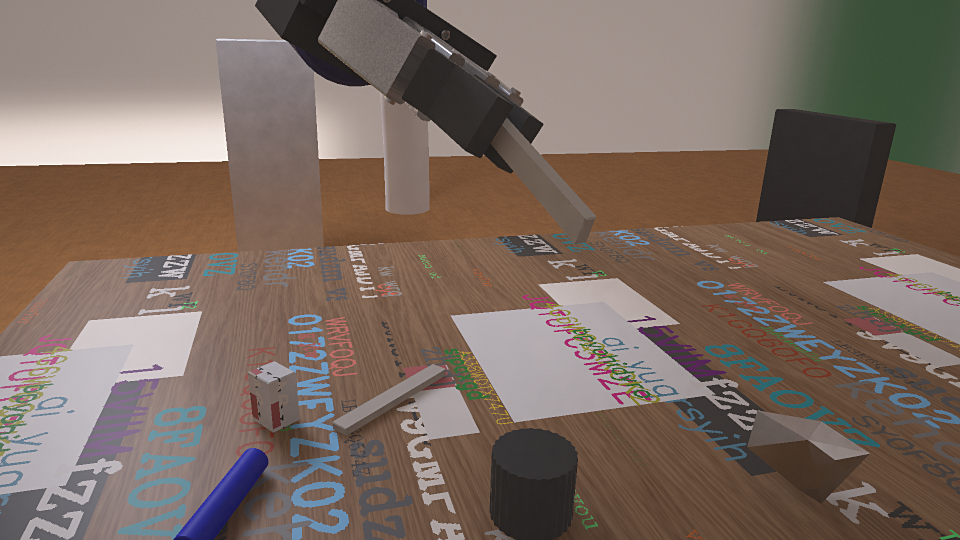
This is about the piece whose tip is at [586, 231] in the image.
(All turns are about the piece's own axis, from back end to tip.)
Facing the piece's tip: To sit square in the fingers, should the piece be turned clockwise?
yes
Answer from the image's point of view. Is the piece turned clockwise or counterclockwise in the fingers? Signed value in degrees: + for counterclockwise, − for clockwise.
+27.8
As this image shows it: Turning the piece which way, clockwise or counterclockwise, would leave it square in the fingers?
clockwise
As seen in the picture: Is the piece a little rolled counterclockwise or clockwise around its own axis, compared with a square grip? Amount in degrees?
27.8 degrees counterclockwise
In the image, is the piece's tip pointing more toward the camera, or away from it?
toward
